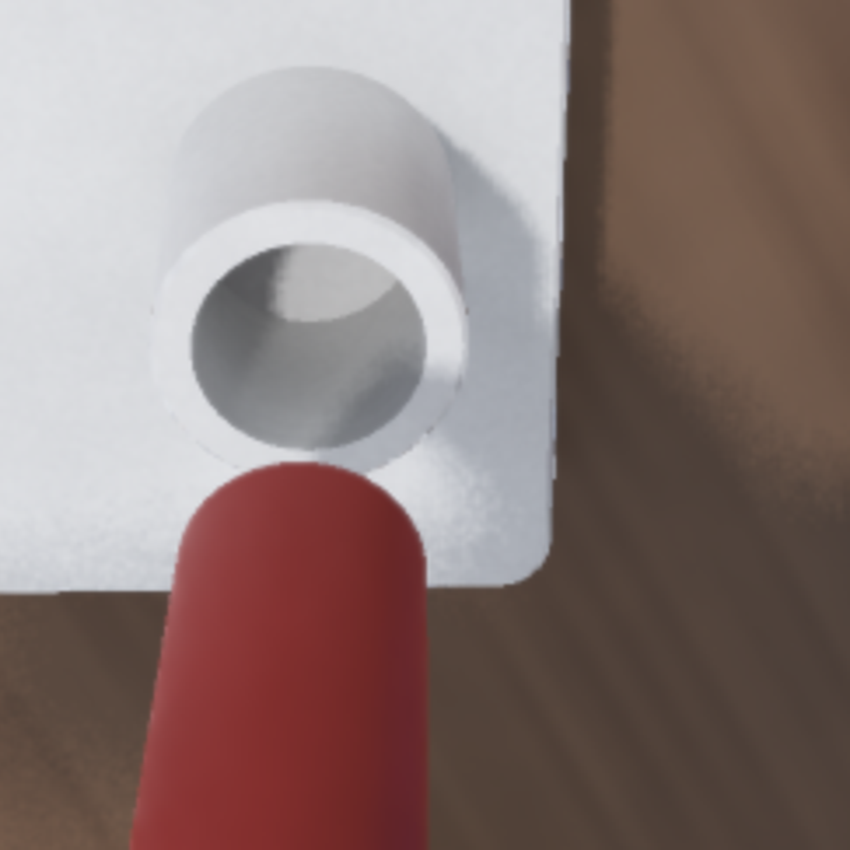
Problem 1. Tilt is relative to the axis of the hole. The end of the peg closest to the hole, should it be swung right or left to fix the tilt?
It should be swung left.
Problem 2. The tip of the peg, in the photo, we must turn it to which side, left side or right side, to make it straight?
left
